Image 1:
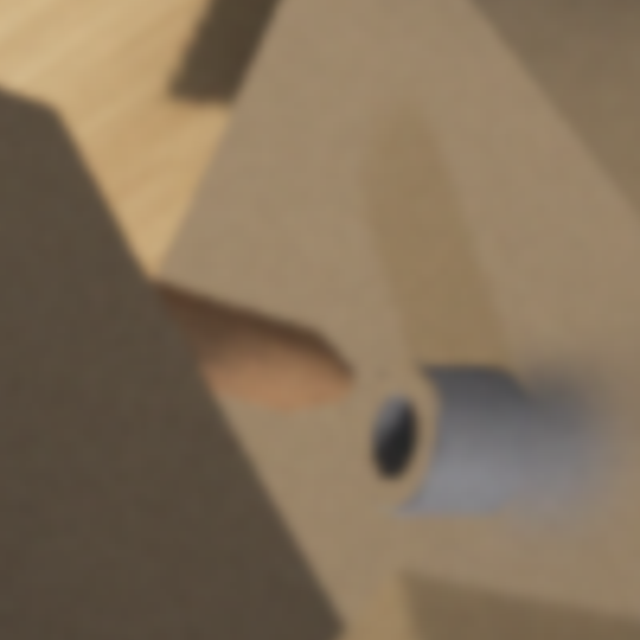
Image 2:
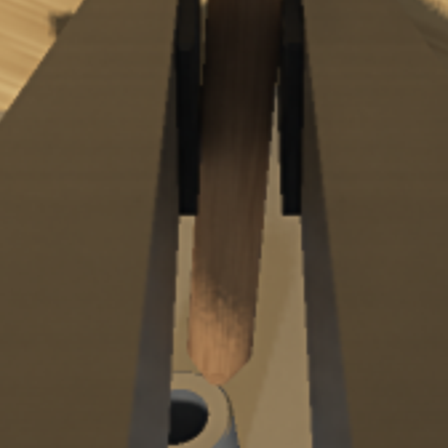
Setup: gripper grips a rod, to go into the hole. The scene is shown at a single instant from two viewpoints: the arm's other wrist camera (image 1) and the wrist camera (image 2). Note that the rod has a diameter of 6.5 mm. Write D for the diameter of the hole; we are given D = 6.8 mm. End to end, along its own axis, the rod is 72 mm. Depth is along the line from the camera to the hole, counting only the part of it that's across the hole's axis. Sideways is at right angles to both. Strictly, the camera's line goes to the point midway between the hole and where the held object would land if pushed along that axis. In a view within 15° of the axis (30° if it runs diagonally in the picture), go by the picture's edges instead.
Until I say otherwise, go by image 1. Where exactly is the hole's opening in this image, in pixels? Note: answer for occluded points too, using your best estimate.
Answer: (394, 437)
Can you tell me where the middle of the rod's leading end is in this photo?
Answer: (345, 383)
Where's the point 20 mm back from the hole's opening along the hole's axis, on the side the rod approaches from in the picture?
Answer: (141, 420)
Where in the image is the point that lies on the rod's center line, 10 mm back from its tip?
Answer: (225, 347)
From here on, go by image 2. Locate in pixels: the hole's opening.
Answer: (176, 416)
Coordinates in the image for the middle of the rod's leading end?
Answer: (217, 375)
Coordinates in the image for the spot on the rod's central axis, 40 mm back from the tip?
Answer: (242, 48)
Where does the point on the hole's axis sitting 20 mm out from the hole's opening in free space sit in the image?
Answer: (148, 289)
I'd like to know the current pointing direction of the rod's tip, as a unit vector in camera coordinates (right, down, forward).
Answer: [-0.06, 0.86, 0.51]
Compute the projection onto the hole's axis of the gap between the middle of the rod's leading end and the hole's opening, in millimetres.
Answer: 6.3 mm
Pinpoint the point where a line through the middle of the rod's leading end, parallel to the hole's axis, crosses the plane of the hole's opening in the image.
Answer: (224, 413)
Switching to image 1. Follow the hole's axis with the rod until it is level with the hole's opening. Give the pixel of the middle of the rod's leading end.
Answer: (422, 387)
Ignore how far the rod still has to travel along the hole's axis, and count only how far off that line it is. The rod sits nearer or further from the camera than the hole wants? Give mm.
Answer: Nearer, 3.2 mm.
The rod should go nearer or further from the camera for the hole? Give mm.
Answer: Further, 3.2 mm.
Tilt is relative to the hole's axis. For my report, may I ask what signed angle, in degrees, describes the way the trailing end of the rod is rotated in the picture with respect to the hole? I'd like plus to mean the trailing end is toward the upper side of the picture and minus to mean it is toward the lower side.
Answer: +11°
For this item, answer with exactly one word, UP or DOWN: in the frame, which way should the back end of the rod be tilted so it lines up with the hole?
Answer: DOWN
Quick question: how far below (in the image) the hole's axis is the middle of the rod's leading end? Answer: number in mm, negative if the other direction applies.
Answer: -3.9
